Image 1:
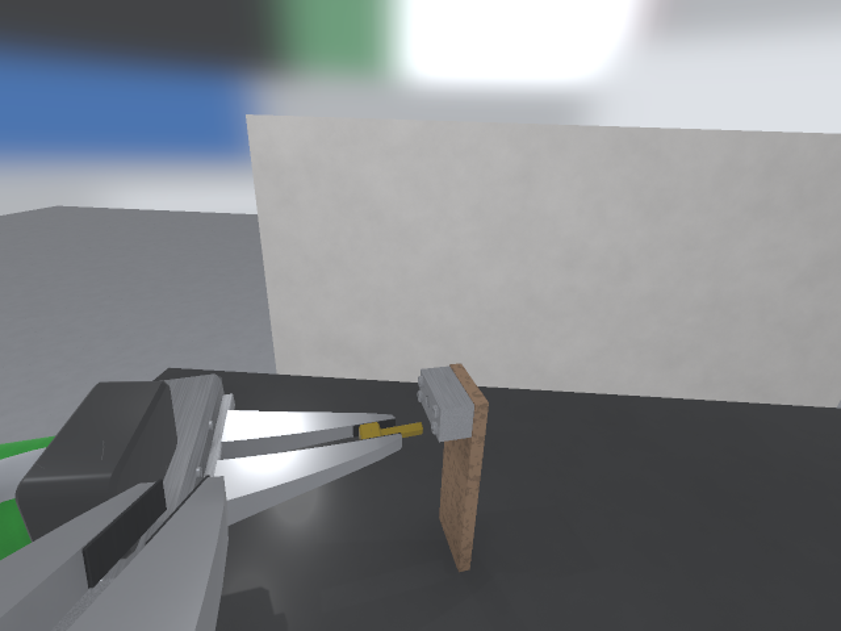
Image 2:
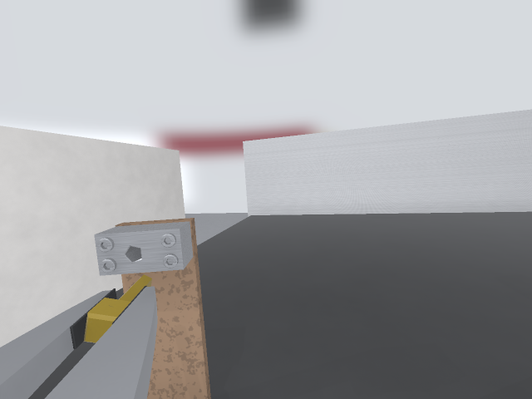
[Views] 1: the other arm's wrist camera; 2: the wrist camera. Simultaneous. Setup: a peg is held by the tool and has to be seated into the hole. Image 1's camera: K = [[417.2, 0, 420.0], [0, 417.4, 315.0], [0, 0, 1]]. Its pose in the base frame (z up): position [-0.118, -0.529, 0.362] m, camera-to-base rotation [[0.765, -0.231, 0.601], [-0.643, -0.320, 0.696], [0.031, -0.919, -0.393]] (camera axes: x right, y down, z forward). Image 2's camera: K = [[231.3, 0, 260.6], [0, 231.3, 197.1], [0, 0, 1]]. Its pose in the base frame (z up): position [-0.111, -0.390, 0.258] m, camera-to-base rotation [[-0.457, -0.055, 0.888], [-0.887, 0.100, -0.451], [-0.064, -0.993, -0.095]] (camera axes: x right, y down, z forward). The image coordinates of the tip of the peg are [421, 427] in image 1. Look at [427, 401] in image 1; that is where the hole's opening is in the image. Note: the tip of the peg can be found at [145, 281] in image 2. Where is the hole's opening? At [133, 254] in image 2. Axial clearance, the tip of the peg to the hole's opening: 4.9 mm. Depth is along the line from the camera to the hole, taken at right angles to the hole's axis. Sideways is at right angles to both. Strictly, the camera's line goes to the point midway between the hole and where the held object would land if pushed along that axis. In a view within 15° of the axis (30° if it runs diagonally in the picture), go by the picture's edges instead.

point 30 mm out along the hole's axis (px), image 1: [375, 408]
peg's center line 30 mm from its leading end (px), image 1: [368, 437]
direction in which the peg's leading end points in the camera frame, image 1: [0.96, -0.10, 0.26]
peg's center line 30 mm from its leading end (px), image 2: [108, 322]
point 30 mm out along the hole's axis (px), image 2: [90, 282]
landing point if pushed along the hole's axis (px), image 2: [150, 276]
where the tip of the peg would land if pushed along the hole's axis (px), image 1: [430, 426]
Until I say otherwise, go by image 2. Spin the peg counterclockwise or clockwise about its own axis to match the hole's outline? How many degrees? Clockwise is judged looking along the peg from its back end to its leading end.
counterclockwise, 15.4°
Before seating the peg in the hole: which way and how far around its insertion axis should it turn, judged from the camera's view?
counterclockwise 15.4°
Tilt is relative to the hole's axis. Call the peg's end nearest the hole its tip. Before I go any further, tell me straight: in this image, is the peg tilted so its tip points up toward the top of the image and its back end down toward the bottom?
Yes
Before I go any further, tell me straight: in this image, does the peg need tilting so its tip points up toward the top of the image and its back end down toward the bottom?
No
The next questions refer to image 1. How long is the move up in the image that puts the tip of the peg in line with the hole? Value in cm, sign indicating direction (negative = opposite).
1.4
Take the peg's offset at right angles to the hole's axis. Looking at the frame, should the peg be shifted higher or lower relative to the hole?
Higher
